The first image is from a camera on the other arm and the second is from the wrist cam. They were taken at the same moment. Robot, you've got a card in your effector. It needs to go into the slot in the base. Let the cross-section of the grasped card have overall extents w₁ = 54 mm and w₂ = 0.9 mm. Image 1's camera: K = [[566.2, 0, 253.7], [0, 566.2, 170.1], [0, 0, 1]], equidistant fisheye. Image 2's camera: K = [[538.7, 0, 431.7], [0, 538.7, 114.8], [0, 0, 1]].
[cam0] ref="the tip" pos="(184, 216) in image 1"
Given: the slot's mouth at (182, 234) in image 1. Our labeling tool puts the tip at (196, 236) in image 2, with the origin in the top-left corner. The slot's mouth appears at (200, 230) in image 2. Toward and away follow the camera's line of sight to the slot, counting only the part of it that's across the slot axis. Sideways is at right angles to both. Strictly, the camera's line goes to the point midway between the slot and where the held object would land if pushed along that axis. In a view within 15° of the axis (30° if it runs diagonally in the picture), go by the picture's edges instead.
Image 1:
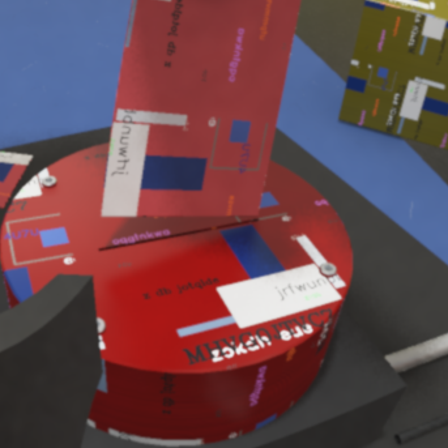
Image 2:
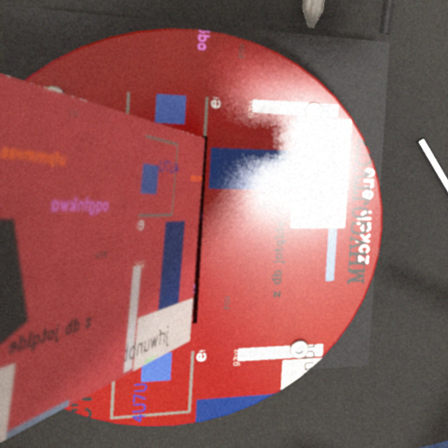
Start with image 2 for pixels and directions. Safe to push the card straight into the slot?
Not yet. Swing the card's rear end 19 deg right and 3 deg farther from the camera, pivoting on its tip. Twist it 2 deg clockwise, as seen from its rear end. Then push it straight in.
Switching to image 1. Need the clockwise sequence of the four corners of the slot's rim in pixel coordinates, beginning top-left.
(101, 247), (255, 218), (256, 221), (102, 250)
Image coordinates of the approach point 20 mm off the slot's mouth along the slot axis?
(186, 182)
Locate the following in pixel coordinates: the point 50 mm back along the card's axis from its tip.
(212, 53)
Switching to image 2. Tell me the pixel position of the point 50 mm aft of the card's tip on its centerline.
(77, 249)
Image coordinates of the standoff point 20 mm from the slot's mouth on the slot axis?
(187, 249)
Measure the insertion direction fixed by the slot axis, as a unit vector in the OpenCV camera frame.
[-0.26, -0.04, 0.96]
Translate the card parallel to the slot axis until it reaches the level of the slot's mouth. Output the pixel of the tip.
(200, 229)
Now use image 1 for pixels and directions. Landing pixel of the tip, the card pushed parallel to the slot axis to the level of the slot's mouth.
(182, 234)
